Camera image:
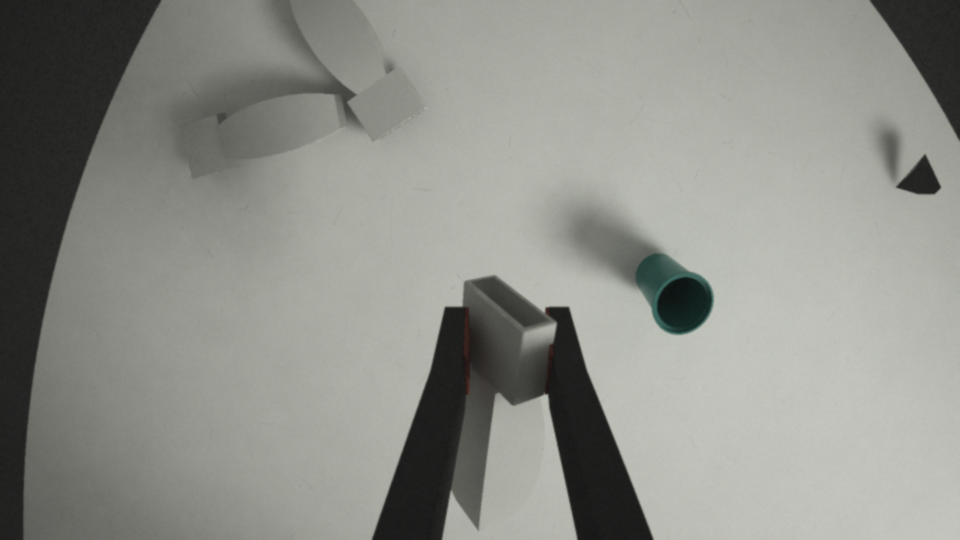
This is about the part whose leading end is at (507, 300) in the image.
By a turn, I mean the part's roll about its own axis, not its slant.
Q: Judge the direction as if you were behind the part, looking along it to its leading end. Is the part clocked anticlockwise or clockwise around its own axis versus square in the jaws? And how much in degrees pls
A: 32° clockwise

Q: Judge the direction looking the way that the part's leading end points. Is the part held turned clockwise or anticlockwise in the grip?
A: Clockwise

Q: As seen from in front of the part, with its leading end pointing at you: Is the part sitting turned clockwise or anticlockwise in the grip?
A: Anticlockwise
